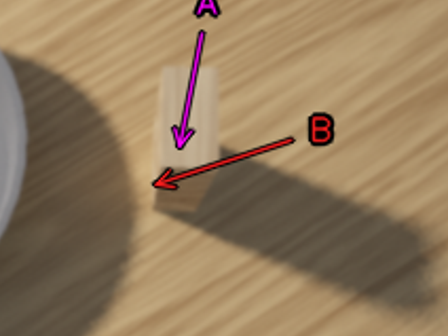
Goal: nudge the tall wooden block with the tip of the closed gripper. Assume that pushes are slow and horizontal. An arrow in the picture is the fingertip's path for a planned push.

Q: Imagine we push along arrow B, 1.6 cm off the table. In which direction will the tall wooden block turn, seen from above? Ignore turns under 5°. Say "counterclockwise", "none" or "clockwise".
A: clockwise

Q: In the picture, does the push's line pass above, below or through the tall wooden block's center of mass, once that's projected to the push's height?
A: Below it

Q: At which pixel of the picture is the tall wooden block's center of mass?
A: (180, 148)

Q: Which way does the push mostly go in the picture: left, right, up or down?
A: left

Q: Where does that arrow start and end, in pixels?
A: From (291, 140) to (156, 184)
